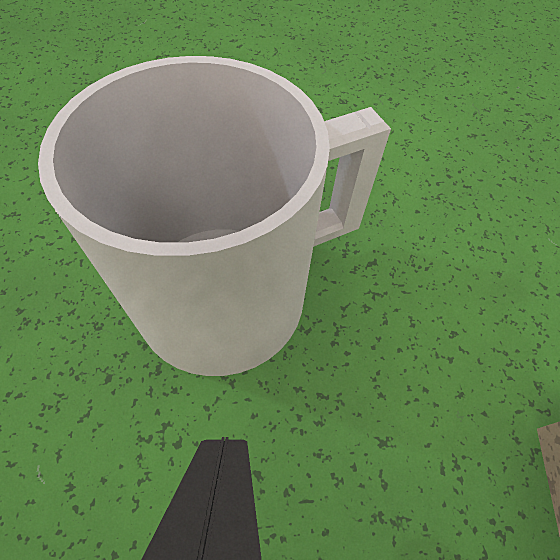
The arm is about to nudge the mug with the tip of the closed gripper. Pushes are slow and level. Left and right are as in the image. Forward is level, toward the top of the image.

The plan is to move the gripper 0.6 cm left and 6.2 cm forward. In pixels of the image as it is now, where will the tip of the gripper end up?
[220, 239]

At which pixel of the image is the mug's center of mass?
[226, 241]

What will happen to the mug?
It slides along with almost no turn.

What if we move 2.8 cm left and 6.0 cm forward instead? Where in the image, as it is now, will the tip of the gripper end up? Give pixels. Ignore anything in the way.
[150, 245]

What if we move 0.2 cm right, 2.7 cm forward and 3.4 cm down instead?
[243, 381]

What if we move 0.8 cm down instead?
[227, 455]
